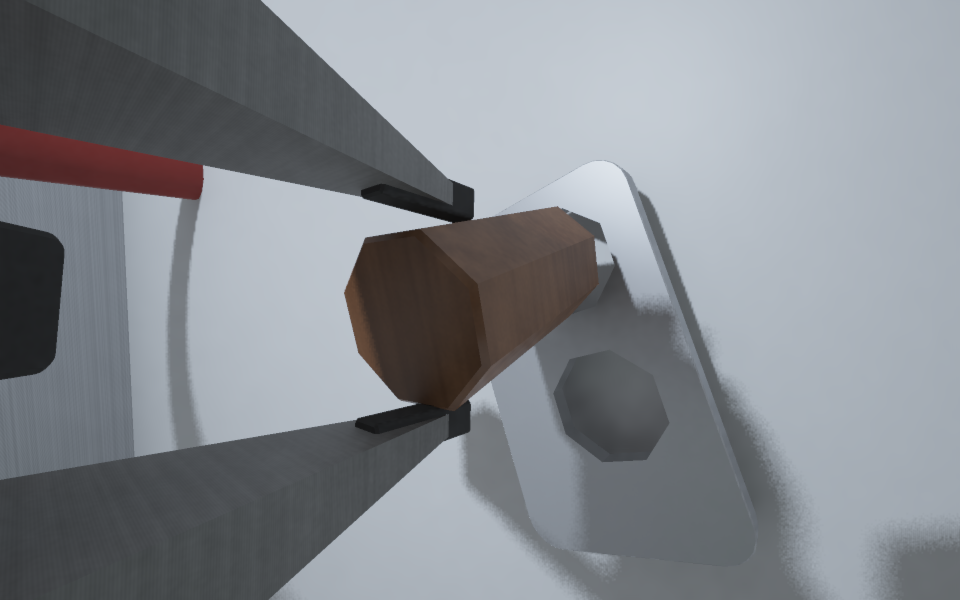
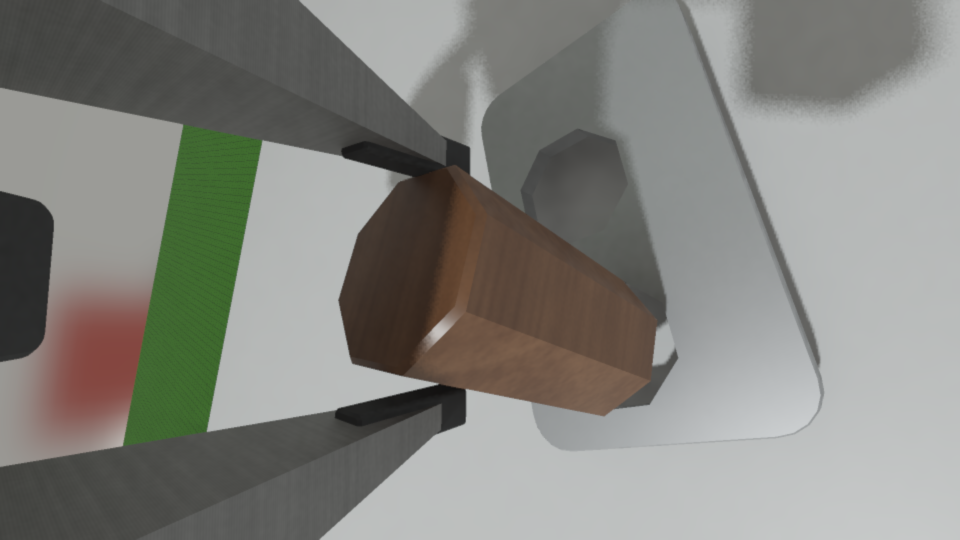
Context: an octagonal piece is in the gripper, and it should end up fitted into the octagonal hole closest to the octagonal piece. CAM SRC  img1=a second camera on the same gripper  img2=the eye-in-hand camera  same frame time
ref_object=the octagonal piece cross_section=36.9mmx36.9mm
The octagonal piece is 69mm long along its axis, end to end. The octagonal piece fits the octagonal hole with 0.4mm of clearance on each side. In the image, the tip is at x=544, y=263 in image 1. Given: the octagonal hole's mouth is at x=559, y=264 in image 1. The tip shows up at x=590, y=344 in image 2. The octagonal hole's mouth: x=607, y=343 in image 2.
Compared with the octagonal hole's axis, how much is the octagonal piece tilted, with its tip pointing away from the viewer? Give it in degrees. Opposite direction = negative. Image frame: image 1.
5
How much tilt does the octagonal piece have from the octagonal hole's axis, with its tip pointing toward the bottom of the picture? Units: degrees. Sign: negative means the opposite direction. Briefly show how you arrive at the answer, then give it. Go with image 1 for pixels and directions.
Tip at x=544, y=263
50 mm back along its center line: x=459, y=301
If it were straight, that would be at x=445, y=260
The difference has a component of 40.3 px toward the bottom of the picture
At about 4.14 px/mm, that's 40.3 / 4.14 = 9.7 mm
Its back end leans asin(9.7 / 50) = 11° that way, so its tip points toward the top of the picture
Answer: -11
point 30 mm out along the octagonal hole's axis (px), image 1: x=515, y=262
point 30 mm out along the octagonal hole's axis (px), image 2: x=556, y=344
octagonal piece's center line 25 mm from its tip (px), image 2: x=539, y=322
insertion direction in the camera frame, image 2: [0.65, 0.12, 0.75]
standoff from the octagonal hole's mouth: 11.5 mm
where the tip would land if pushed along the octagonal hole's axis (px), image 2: x=607, y=344
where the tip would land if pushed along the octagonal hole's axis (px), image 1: x=559, y=264
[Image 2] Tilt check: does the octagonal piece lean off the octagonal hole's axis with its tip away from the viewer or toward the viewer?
toward
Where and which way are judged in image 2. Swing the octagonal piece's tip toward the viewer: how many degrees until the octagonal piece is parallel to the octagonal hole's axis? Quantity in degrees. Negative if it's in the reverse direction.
-2
